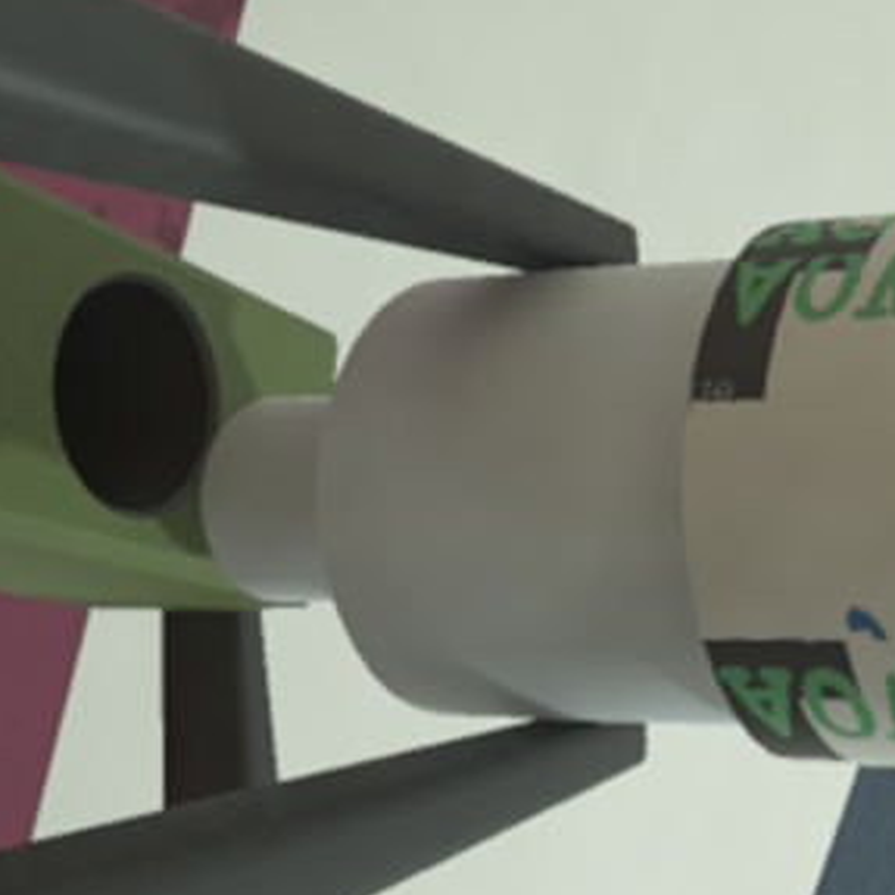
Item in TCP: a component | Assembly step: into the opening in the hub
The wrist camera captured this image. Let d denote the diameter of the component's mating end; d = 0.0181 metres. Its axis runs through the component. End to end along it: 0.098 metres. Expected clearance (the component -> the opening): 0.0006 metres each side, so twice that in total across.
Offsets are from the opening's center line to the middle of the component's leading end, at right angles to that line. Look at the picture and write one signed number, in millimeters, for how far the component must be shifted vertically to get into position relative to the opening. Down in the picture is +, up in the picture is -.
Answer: -9.3 mm

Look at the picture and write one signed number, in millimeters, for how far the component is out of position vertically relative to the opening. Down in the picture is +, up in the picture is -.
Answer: +9.3 mm

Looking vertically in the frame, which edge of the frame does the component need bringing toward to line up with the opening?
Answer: The top edge

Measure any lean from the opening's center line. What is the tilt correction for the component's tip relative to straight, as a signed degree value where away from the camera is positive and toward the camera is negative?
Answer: -6°

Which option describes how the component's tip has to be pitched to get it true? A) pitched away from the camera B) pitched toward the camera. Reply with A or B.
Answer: B

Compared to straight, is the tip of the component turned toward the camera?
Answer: No

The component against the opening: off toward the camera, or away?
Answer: away

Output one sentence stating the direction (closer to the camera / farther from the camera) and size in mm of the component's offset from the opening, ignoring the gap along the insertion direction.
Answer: The component is 11.0 mm farther from the camera.
